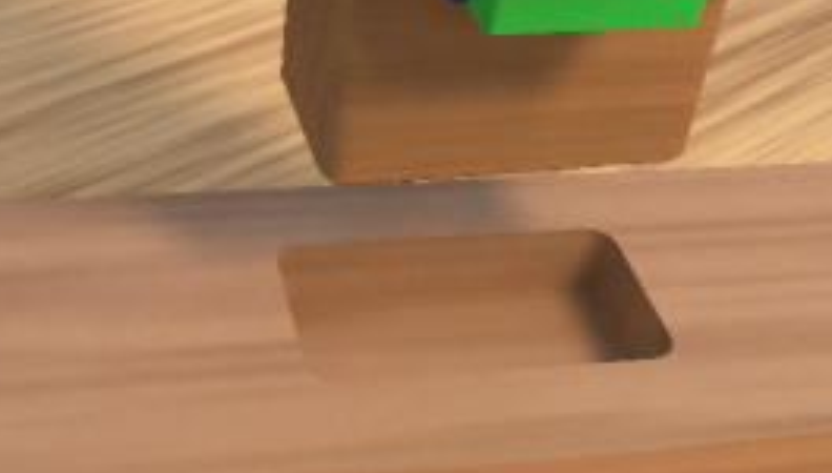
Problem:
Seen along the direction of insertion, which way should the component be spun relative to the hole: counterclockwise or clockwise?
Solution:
It should be spun clockwise.
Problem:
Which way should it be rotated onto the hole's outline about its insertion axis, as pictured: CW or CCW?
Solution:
CW
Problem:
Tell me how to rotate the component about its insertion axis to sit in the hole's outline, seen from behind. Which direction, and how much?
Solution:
Clockwise, 3 degrees
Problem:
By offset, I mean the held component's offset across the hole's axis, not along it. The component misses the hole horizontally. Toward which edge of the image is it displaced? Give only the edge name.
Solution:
left
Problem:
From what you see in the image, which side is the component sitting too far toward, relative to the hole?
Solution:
The left
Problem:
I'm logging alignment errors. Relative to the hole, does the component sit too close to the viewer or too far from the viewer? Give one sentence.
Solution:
It sits too far from the viewer.
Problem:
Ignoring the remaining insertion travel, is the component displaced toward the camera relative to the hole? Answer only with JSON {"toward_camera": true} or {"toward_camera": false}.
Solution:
{"toward_camera": false}
